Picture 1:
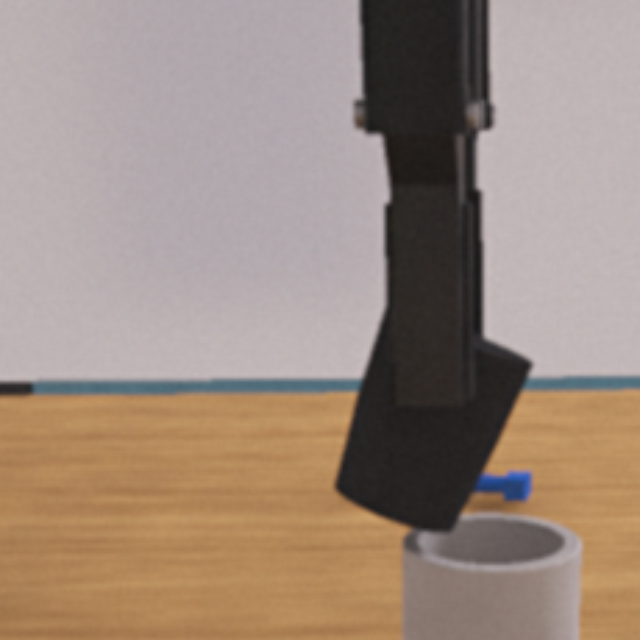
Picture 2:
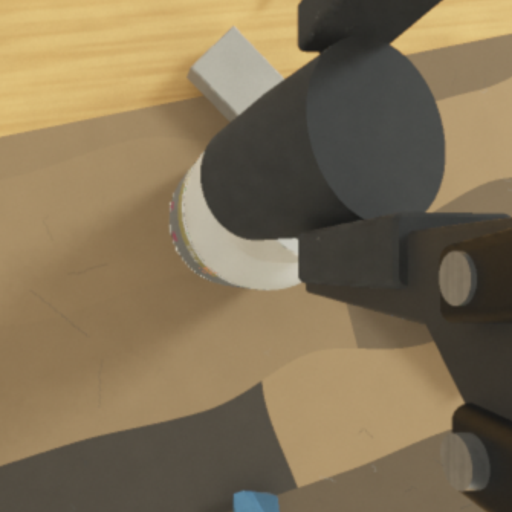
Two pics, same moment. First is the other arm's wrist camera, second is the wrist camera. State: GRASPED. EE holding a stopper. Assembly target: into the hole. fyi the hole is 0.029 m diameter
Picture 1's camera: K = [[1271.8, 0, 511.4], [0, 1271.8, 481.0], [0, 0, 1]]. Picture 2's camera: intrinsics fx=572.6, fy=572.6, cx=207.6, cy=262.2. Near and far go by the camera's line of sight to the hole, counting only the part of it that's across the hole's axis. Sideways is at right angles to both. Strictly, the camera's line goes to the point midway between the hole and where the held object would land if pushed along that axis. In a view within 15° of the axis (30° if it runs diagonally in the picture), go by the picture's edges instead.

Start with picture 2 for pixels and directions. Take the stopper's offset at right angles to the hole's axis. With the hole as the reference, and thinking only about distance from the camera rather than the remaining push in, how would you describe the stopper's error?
Closer to the camera than the target
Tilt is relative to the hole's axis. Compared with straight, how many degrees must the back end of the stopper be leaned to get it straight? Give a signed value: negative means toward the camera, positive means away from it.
-21°
